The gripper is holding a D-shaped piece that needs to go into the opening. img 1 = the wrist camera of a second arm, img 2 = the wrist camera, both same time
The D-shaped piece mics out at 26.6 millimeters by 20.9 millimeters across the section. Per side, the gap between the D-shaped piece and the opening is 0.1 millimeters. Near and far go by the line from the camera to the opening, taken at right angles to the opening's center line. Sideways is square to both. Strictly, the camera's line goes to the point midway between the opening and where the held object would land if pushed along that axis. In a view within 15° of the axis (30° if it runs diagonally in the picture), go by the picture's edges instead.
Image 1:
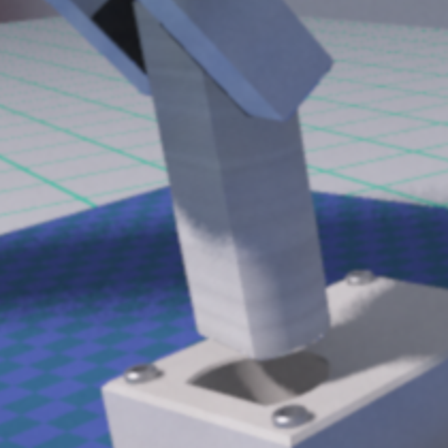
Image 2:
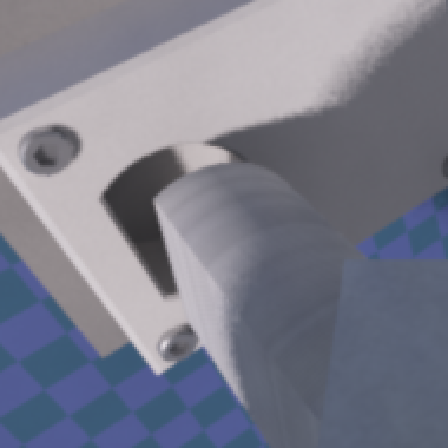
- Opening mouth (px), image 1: (257, 378)
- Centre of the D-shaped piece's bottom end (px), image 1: (262, 336)
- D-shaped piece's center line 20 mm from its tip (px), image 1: (244, 236)
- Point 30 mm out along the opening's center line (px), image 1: (233, 227)
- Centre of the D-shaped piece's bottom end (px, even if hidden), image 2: (218, 240)
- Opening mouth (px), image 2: (183, 224)
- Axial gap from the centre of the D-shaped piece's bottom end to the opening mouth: 8 mm
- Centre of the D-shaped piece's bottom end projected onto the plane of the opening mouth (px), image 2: (198, 216)
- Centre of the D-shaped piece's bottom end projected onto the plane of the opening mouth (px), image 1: (267, 373)

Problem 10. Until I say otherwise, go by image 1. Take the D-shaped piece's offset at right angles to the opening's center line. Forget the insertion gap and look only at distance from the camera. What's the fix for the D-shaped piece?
Move it toward the camera.

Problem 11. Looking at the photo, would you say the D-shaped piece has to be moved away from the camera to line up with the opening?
No

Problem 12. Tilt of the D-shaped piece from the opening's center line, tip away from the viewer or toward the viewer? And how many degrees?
Toward, 0.3°

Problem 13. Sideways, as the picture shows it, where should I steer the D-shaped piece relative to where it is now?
Further left

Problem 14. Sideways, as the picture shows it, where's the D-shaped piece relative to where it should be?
Too far right

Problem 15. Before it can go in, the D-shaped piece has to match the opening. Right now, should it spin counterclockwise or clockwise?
counterclockwise

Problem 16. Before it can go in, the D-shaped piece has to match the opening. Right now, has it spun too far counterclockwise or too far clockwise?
clockwise
